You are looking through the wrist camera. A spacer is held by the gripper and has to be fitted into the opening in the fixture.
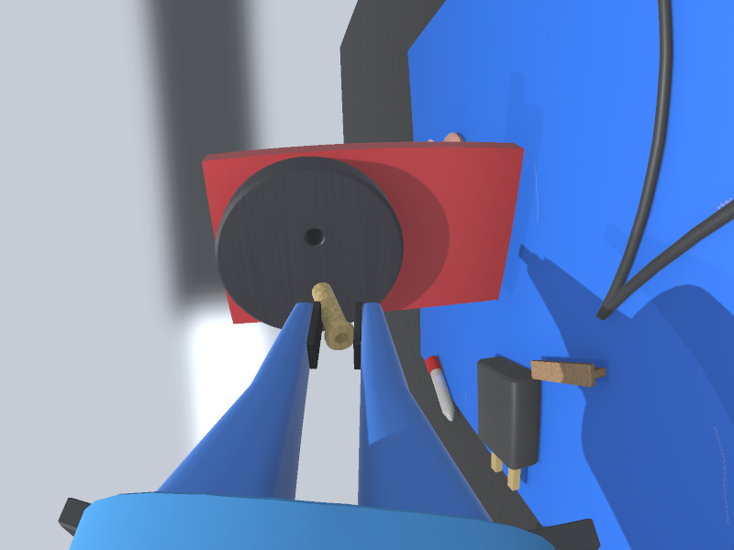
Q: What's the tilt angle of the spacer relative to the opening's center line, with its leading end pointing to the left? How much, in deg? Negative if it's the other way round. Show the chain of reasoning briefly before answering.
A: Leading end at (321, 291)
20 mm back along its center line: (338, 331)
If it were straight, that would be at (326, 333)
The difference has a component of 12.6 px to the right
At about 3.77 px/mm, that's 12.6 / 3.77 = 3.3 mm
Its rear end leans asin(3.3 / 20) = 9° that way, so its leading end points to the left
=> 9
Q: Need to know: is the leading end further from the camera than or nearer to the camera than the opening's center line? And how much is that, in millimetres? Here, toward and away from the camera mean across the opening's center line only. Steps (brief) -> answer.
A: Leading end at (321, 291), opening at (314, 237)
Gap along the axis ≈ 45.1 mm
Pushed straight in, it lands at (315, 228)
Its miss has a component of 9.0 px nearer to the camera
Scale that way ≈ 2.24 px/mm
Offset = 9.0 / 2.24 = 4.0 mm
=> nearer, 4.0 mm
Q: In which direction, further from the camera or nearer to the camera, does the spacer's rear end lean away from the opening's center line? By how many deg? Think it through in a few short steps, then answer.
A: Leading end at (321, 291)
20 mm back along its center line: (338, 331)
If it were straight, that would be at (326, 333)
The difference has a component of 0.3 px further from the camera
At about 2.88 px/mm, that's 0.3 / 2.88 = 0.1 mm
Its rear end leans asin(0.1 / 20) = 0° that way
=> 0°
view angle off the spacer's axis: 36°
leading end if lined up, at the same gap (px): (320, 302)
